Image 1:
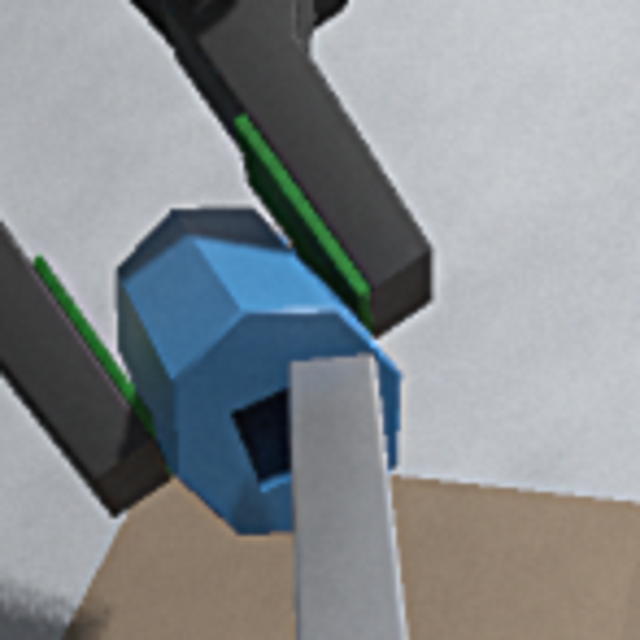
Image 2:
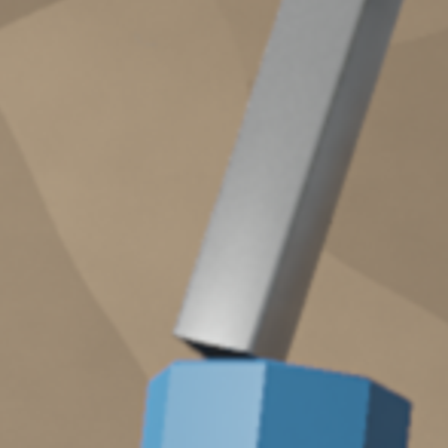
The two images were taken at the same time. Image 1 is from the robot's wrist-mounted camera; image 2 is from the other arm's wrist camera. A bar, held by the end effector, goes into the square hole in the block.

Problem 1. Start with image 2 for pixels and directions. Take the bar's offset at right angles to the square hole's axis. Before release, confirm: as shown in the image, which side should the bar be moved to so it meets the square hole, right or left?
Right
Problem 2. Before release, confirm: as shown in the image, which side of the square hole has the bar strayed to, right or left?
Left
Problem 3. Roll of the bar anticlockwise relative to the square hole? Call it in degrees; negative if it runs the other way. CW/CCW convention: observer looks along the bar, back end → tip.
-15
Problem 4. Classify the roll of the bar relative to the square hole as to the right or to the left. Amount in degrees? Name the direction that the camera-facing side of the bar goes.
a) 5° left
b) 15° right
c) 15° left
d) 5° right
c
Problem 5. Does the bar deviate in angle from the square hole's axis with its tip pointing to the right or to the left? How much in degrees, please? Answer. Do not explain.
12° left
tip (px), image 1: x=335, y=399
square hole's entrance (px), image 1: x=287, y=434
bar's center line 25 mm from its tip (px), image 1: x=341, y=490
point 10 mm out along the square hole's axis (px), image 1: x=303, y=460
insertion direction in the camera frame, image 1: [-0.19, -0.47, 0.86]
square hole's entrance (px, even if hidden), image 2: x=285, y=390
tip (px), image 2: x=227, y=356
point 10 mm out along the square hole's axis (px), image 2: x=294, y=301
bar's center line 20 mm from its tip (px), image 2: x=283, y=185
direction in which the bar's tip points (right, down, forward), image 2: [-0.31, 0.95, -0.04]
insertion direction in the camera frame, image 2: [-0.11, 0.99, -0.05]
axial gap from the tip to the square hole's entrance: 2.7 mm
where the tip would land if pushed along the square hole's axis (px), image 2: x=224, y=381
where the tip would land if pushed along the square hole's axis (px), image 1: x=330, y=392
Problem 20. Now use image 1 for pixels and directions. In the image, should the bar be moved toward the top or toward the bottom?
Bottom
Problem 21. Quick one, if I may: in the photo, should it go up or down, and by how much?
Down, 4.7 mm
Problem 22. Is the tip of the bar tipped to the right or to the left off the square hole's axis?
right
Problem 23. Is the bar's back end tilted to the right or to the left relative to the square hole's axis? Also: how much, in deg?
10° left
